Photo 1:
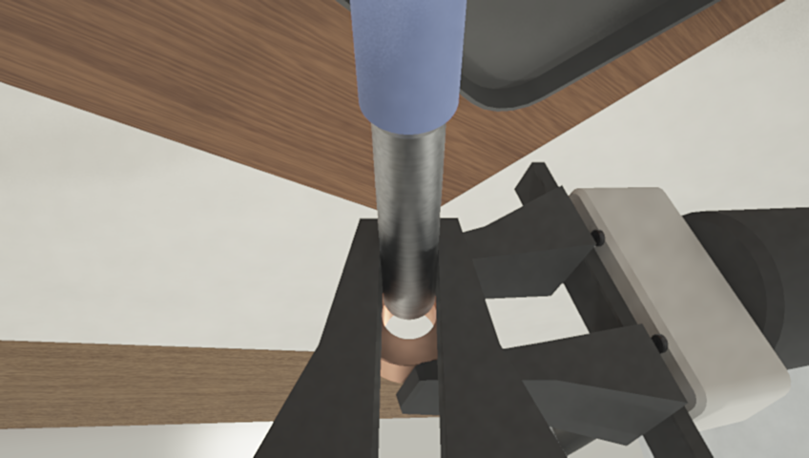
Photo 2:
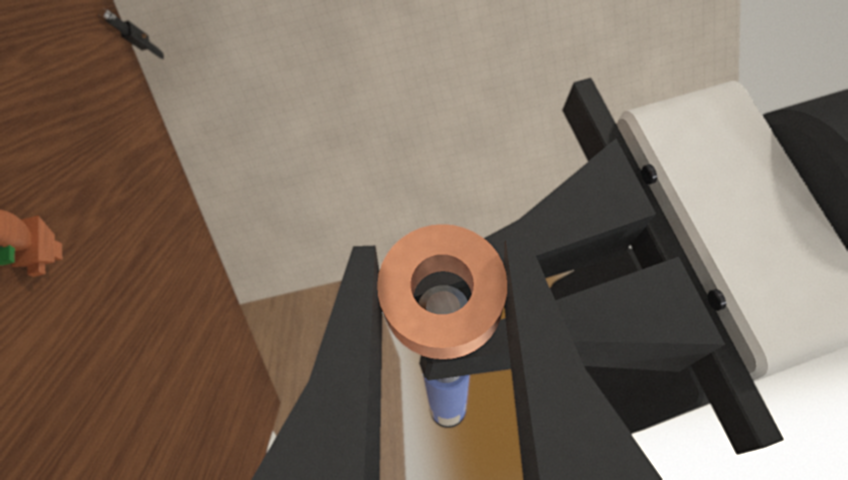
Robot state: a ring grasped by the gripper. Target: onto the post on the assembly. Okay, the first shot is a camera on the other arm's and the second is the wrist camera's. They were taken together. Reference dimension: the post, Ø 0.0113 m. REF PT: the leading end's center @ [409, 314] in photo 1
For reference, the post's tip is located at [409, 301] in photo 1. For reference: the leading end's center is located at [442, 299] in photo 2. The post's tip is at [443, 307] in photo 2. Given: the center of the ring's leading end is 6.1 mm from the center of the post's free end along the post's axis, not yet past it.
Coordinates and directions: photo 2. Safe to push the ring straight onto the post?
Yes. It's lined up and straight, so slide it straight on.
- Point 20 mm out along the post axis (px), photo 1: [409, 340]
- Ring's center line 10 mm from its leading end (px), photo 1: [409, 333]
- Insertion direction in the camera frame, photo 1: [-0.01, -0.57, -0.82]
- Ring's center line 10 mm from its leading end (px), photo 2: [442, 284]
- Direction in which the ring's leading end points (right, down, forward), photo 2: [0.04, 0.37, 0.93]
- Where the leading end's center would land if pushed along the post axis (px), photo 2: [443, 307]
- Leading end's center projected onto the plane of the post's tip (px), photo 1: [409, 301]
